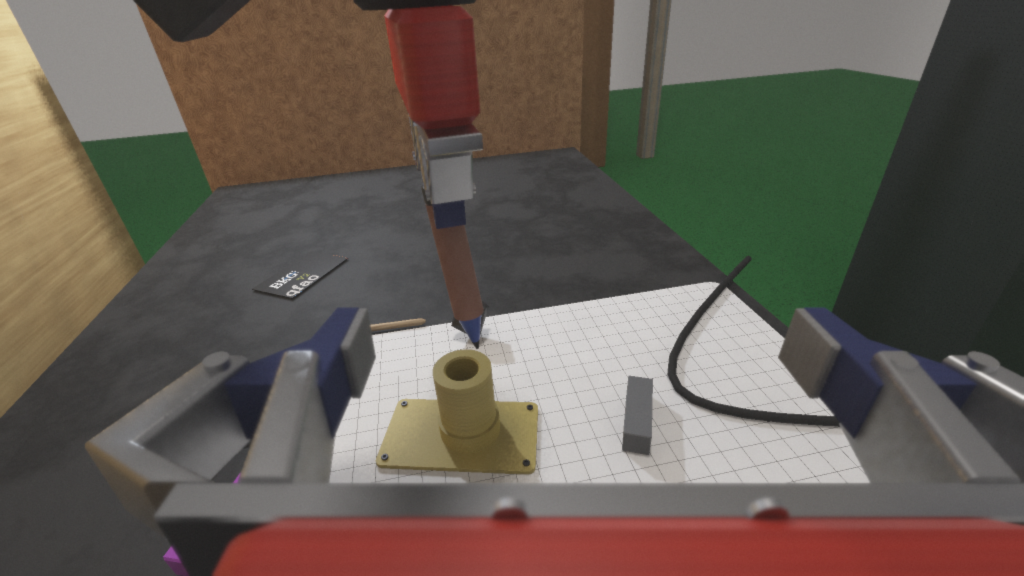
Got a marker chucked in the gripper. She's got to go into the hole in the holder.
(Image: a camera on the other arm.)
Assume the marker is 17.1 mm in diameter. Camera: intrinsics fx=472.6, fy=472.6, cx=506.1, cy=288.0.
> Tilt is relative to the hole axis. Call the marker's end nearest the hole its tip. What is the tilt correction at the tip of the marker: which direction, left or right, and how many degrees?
Left, 6°
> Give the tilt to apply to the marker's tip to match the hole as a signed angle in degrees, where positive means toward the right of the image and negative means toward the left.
-6°
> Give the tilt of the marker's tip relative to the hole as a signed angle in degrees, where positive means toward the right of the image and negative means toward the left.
+6°
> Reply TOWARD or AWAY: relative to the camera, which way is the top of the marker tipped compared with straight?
AWAY
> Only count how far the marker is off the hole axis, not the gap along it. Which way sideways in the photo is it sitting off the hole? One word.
right
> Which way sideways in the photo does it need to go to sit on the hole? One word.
left
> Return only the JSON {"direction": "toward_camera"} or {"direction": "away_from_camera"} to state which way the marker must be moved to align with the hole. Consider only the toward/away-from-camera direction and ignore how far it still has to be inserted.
{"direction": "toward_camera"}
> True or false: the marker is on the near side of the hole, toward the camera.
False
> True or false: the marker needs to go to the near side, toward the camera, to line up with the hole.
True
